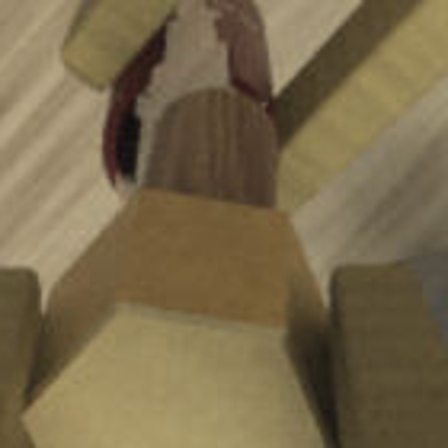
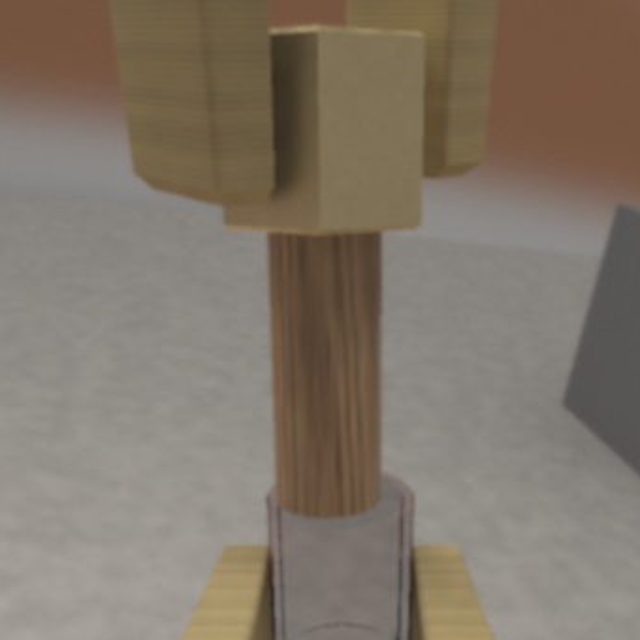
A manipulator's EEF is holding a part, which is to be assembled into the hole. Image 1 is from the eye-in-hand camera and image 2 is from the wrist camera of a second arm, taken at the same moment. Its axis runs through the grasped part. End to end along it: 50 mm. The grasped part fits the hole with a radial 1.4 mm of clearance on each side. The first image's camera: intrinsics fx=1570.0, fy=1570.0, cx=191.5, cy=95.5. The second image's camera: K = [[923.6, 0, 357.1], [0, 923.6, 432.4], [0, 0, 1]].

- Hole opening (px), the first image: x=190, y=148
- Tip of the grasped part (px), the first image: x=215, y=145
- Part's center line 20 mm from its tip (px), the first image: x=203, y=241
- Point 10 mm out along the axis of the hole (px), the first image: x=190, y=186
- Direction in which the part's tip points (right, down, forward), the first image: [0.06, -0.38, 0.92]
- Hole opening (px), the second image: x=340, y=497
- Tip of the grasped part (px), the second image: x=328, y=497
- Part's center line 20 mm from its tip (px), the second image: x=326, y=329
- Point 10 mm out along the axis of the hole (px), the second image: x=339, y=420
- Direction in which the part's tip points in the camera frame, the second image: [0.00, 0.95, 0.31]
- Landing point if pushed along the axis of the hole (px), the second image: x=328, y=505
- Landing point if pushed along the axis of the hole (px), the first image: x=215, y=142

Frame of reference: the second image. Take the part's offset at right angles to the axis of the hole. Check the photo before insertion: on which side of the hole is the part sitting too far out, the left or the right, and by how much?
The left, 1.4 mm

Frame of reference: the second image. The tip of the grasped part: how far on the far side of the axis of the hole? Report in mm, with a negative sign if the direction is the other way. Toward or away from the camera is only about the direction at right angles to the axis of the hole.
-2.0

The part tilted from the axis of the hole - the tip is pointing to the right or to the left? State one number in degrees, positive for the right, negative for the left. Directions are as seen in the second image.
0

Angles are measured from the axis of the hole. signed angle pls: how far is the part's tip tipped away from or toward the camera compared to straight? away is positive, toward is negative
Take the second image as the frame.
-5°
